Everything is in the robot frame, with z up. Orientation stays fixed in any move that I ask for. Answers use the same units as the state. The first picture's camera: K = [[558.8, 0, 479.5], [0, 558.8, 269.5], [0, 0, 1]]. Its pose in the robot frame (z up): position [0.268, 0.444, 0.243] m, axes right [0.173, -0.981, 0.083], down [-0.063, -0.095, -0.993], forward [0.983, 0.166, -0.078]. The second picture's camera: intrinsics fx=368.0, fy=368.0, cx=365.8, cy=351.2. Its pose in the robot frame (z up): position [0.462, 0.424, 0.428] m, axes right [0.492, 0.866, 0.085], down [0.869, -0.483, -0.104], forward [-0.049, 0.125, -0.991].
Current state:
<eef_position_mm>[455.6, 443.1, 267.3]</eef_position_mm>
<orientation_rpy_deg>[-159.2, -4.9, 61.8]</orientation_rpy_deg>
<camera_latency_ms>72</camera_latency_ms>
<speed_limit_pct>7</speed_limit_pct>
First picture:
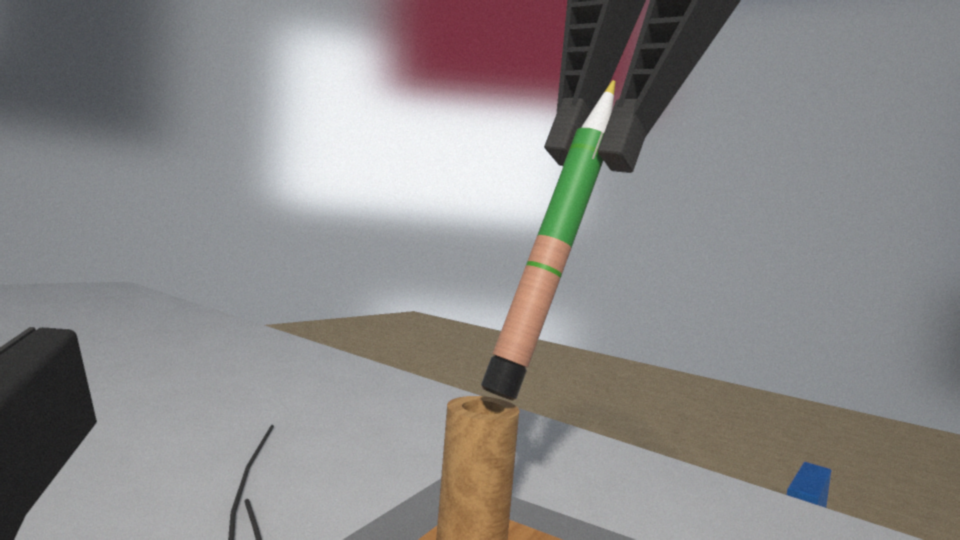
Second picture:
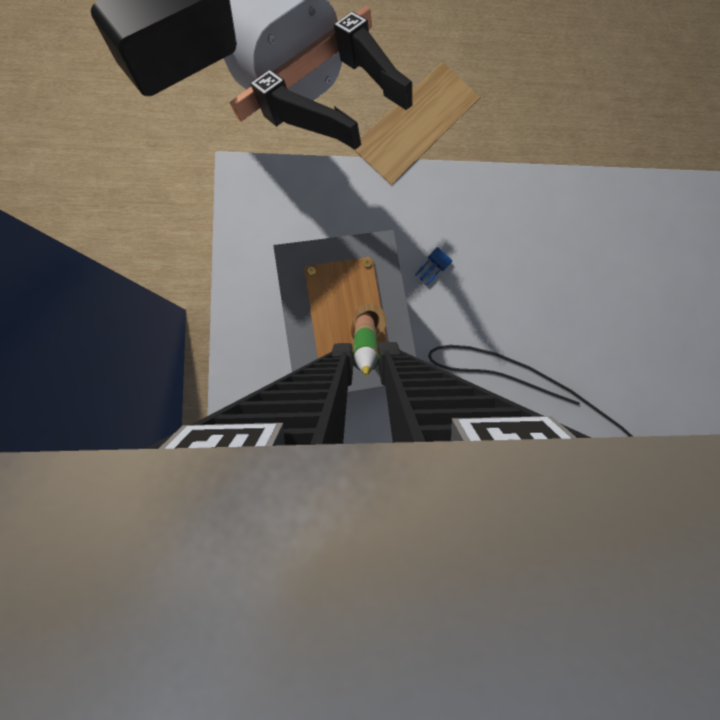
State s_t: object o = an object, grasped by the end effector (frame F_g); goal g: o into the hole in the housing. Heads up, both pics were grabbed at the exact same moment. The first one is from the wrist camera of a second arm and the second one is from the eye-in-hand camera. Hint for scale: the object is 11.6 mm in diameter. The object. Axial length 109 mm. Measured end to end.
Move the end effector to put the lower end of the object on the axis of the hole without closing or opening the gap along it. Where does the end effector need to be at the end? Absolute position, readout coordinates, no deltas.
[456.0, 447.1, 267.3]
